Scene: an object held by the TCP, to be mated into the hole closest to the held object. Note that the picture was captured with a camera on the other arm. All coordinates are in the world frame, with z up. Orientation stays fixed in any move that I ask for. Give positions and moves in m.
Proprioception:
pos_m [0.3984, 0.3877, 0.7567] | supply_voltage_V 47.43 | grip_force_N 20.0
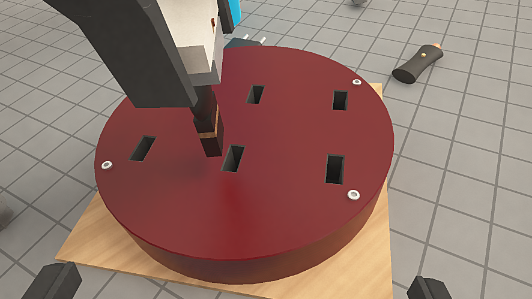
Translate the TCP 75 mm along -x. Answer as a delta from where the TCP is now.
[-0.0750, 0.0000, 0.0000]
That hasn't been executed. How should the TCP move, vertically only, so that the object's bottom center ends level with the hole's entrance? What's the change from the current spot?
[0.0000, 0.0000, -0.0183]
